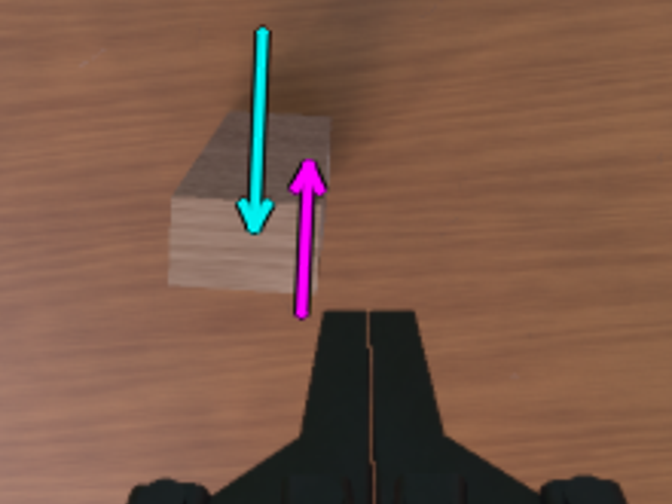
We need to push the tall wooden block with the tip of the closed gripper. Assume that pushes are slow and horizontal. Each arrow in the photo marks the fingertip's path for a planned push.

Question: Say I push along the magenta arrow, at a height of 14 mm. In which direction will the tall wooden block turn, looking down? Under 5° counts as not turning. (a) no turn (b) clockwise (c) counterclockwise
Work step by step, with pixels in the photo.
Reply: The push goes from [301, 313] to [308, 165].
In the photo, it goes mostly up.
The center of mass is at [264, 186]. Projected to the push's height, it's at [276, 154].
The push's line passes right of the center of mass.
Pushing up, right of the center of mass, turns it counterclockwise.
Answer: c
